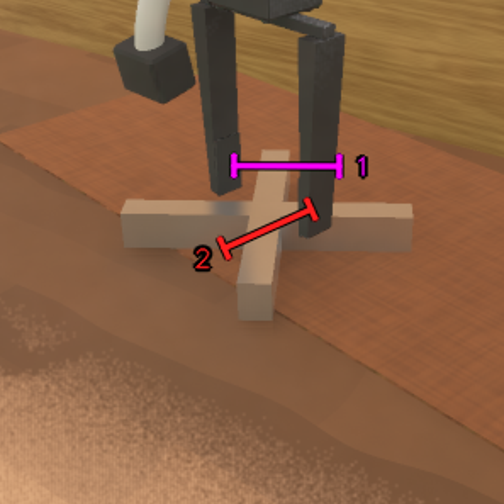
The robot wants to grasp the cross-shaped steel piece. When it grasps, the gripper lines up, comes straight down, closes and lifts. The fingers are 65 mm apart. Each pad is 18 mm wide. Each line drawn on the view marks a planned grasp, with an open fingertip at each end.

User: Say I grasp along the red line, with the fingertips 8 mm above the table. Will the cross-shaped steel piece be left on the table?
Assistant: No.
